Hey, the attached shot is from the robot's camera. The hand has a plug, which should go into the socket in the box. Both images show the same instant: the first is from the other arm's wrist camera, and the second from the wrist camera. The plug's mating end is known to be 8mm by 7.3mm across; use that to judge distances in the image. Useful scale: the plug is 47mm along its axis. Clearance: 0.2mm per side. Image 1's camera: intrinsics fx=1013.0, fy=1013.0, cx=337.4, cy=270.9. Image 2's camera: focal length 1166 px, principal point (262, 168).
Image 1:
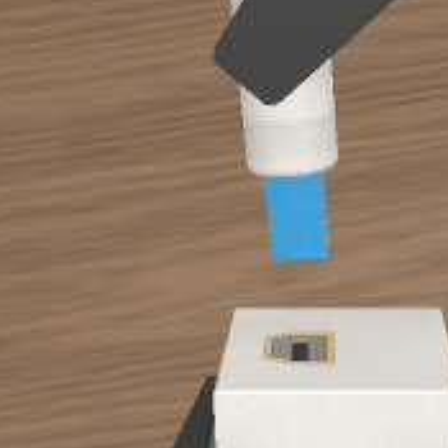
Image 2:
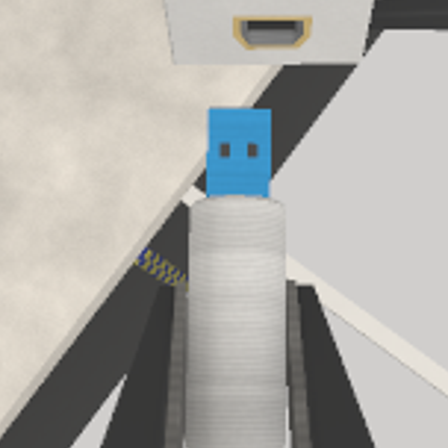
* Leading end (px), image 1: (300, 252)

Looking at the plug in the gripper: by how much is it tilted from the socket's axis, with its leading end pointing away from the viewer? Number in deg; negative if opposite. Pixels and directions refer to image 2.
-4

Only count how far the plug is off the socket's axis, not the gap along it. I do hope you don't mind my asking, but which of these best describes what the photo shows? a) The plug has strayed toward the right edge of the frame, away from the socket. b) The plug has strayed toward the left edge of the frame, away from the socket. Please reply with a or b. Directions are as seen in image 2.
b

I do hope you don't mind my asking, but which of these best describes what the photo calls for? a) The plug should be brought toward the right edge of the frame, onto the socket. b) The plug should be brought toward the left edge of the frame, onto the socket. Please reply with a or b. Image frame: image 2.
a
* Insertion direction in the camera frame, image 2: [-0.01, -0.94, 0.34]
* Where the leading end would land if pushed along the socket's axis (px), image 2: (239, 32)
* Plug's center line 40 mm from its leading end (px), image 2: (235, 430)

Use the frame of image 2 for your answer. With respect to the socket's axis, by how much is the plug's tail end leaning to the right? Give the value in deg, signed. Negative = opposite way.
-1
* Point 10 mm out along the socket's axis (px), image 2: (272, 101)
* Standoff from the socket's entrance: 12.1 mm
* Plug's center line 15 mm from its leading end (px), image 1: (291, 143)
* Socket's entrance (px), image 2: (272, 33)
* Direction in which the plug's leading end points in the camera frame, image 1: [0.07, 0.94, 0.34]
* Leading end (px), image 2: (239, 116)
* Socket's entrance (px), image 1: (299, 347)
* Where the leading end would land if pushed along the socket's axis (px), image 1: (302, 334)
